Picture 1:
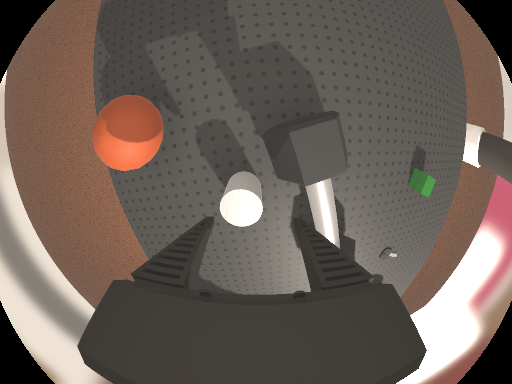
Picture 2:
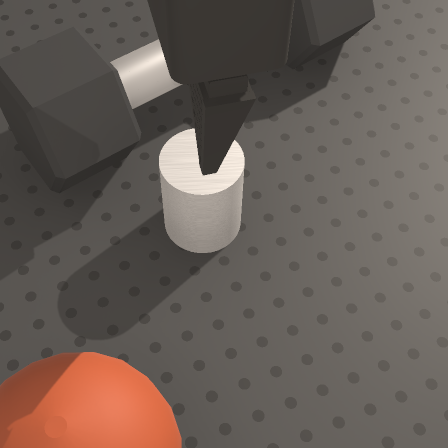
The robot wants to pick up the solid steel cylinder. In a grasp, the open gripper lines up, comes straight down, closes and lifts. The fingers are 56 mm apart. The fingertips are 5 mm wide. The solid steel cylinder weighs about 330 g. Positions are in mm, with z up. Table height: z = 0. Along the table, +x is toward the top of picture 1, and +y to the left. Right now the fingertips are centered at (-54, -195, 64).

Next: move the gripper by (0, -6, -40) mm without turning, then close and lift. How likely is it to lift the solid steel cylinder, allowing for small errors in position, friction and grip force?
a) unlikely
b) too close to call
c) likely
a
